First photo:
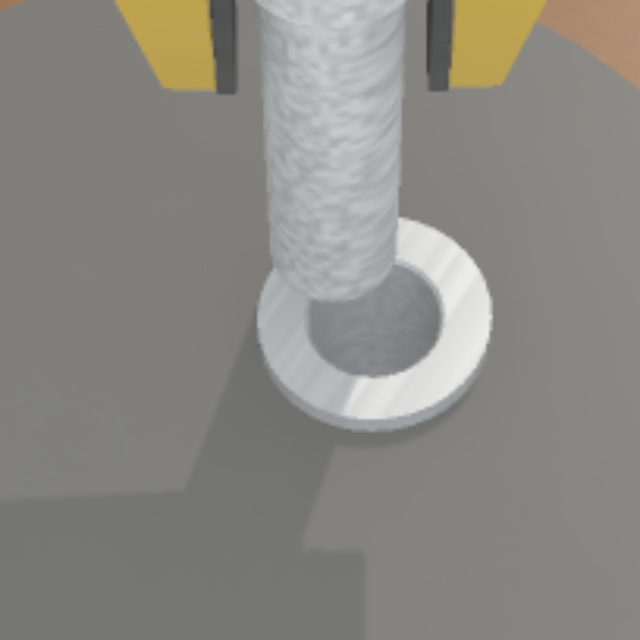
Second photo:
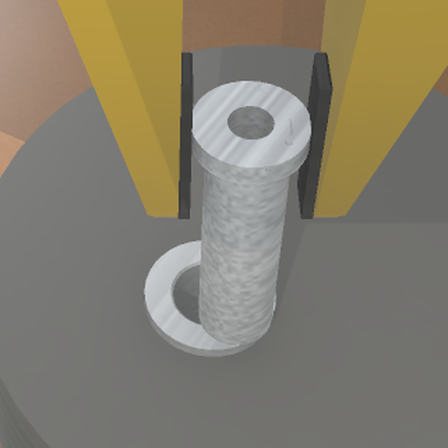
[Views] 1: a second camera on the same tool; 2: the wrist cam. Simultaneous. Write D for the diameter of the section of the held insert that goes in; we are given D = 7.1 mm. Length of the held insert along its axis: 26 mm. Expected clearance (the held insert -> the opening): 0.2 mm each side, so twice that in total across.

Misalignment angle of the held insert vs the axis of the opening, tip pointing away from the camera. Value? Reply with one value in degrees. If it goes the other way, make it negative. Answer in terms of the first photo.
1
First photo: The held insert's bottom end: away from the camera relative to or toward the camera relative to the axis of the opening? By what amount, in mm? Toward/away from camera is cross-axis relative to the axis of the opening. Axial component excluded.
away, 4 mm
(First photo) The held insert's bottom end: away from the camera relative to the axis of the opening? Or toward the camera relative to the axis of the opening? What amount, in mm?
away, 4 mm
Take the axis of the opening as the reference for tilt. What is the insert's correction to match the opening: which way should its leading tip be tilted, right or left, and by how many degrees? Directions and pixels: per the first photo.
Right, 2 degrees
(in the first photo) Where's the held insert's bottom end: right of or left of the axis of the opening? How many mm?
left, 2 mm
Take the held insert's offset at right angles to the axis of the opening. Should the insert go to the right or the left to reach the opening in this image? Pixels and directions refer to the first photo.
The right
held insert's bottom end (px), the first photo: (333, 246)
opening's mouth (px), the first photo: (374, 316)
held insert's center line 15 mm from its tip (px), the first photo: (332, 72)
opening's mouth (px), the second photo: (210, 292)
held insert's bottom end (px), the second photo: (235, 313)
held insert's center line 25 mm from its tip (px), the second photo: (250, 134)
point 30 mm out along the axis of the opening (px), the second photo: (234, 76)
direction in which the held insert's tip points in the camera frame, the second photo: [0.00, 0.69, 0.72]
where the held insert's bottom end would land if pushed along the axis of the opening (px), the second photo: (233, 322)
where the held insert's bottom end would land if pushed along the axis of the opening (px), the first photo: (334, 263)
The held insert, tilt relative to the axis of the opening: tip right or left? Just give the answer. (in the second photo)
right
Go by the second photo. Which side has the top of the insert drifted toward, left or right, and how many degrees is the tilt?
Left, 2°
